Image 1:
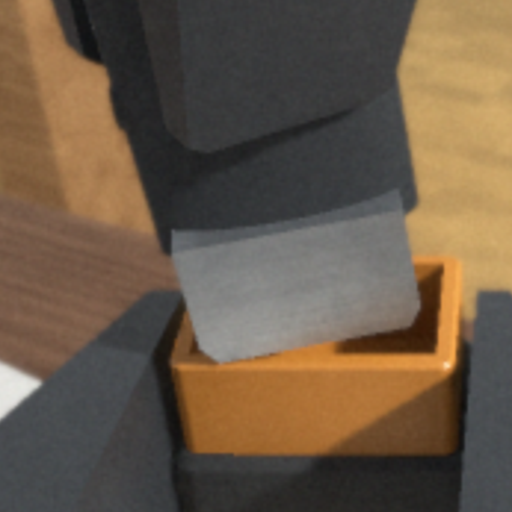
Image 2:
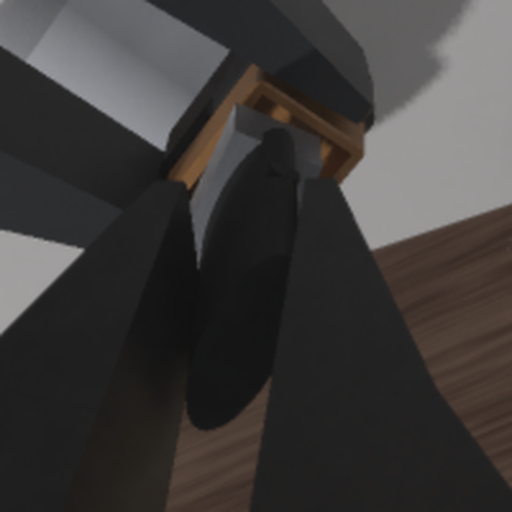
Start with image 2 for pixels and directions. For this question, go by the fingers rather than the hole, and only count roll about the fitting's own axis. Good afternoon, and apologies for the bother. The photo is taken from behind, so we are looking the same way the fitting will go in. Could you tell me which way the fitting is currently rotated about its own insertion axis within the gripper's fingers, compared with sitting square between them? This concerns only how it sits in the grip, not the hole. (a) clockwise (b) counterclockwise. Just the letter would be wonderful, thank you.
a
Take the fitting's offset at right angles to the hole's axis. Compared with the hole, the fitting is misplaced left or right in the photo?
Left
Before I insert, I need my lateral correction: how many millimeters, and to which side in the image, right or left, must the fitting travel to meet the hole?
1.8 mm, right
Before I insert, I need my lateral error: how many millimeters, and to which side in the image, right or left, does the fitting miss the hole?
1.8 mm, left
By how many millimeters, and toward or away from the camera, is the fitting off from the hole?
1.6 mm toward the camera.
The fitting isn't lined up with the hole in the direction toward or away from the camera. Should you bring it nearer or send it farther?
Farther
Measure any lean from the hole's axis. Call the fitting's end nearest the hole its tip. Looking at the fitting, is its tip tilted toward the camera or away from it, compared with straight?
away
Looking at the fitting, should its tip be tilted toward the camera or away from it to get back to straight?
toward
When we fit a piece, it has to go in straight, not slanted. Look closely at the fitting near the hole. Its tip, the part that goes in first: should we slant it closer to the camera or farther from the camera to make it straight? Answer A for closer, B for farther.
A
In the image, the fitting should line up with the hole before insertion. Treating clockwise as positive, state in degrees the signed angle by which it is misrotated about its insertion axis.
-11°
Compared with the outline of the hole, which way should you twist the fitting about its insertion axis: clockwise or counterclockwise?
Twist it clockwise.
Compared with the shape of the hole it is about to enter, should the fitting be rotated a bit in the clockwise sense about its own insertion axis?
Yes
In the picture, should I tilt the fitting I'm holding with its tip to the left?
No
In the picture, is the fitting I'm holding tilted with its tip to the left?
Yes
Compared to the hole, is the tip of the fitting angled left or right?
Left.
